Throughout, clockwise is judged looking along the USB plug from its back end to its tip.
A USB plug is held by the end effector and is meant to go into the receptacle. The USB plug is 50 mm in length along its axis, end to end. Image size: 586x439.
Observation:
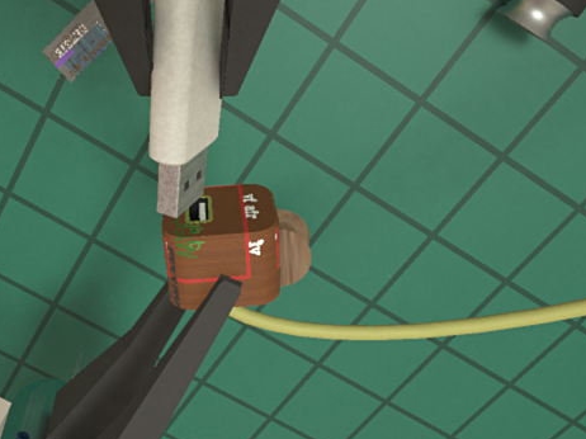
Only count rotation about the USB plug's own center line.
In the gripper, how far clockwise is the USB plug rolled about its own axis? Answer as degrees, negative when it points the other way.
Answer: 27
